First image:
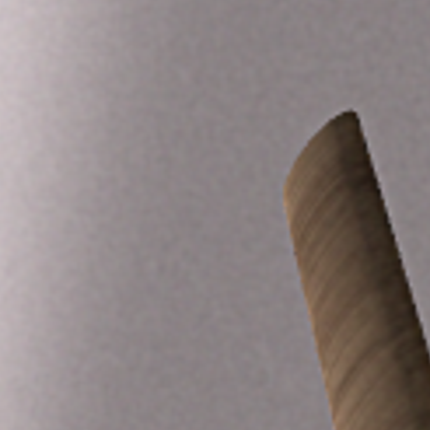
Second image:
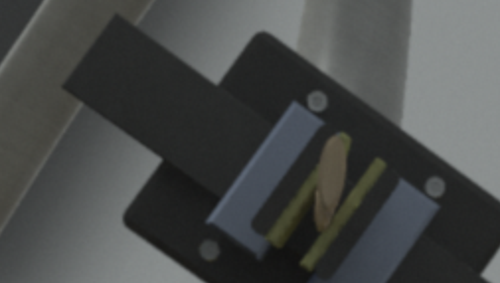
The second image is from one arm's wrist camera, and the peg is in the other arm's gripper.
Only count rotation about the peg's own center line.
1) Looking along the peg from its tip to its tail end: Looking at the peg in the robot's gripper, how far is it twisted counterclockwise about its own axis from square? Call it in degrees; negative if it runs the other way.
29

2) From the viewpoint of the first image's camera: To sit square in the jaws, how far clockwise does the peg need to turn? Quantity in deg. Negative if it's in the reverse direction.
-29

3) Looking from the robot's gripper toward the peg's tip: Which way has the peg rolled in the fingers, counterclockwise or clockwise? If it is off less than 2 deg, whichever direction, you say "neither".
clockwise

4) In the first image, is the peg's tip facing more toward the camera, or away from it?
away

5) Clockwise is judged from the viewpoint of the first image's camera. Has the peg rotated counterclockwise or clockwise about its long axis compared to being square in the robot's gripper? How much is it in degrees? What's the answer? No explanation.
clockwise, 29 deg
